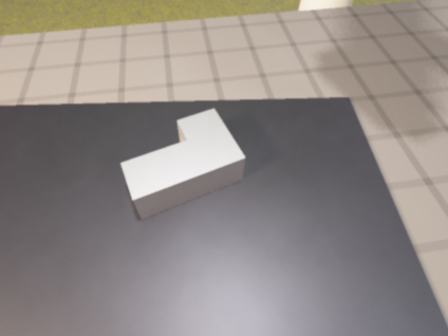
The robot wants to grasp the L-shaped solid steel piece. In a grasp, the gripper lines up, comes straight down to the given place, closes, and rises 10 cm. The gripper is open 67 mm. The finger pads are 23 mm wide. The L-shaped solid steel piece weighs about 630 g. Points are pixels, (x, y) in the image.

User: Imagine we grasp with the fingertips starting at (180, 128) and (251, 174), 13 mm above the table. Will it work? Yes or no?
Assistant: Yes
